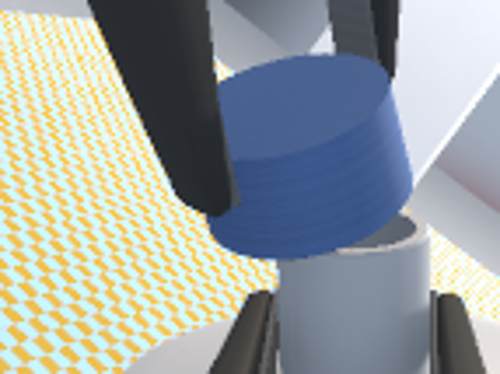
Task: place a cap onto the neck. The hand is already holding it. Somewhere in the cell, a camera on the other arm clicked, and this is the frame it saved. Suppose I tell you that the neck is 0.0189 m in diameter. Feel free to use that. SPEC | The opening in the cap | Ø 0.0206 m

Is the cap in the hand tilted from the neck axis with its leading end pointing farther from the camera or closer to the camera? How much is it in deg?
farther, 13°

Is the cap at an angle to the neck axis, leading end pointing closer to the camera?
no

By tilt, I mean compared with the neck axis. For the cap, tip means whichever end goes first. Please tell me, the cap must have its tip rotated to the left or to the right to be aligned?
To the left.

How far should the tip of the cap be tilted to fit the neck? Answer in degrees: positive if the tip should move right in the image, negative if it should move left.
-13°

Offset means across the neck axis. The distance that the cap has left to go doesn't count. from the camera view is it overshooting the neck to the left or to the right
to the left
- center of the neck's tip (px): (353, 227)
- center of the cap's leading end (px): (310, 200)
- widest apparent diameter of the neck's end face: 154 px
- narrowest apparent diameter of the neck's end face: 50 px
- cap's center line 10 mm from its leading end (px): (290, 129)
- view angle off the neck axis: 71°
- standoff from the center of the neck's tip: 4.0 mm
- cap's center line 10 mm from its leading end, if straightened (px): (309, 120)
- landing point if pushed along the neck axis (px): (311, 232)
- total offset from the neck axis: 5.4 mm
